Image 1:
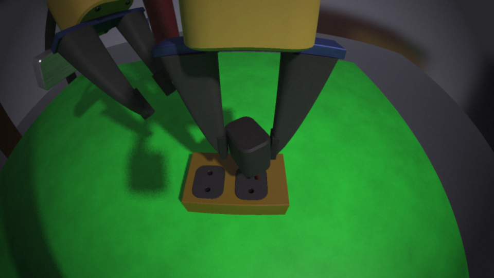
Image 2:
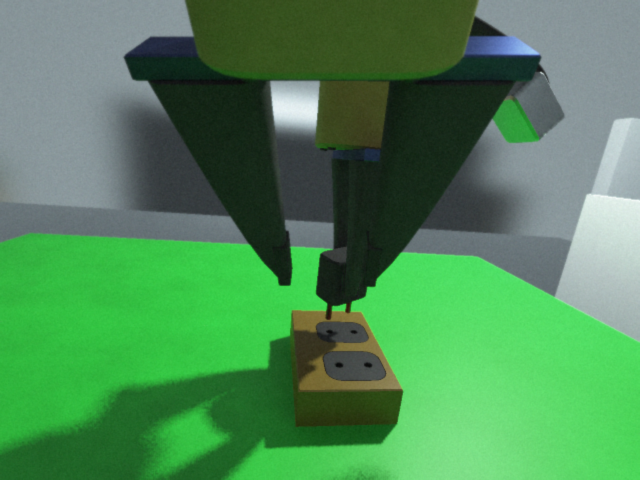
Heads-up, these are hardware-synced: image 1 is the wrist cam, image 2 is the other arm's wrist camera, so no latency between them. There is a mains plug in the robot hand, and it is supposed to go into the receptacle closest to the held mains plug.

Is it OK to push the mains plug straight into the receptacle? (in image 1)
Not yet. Swing the mains plug's tail end 6° right, pivoting on its tip. Twist it 30° clockwise, as seen from its tail end. Move the mains plug 4.3 mm toward the camera. Then push it straight in.
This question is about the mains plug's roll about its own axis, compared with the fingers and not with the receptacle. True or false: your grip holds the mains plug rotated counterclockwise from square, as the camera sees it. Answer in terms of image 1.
True
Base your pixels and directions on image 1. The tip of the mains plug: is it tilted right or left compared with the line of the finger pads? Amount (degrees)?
6° right
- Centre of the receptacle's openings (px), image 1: (251, 182)
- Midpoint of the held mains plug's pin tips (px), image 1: (251, 170)
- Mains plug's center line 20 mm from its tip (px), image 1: (249, 157)
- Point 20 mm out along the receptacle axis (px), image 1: (251, 170)
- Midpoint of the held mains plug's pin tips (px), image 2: (338, 315)
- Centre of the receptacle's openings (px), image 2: (341, 331)
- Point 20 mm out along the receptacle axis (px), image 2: (344, 307)
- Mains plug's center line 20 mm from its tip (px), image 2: (341, 291)
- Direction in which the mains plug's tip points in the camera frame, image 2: [-0.10, 0.92, 0.38]
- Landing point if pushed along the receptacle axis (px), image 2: (336, 331)
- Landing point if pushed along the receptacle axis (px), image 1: (251, 178)
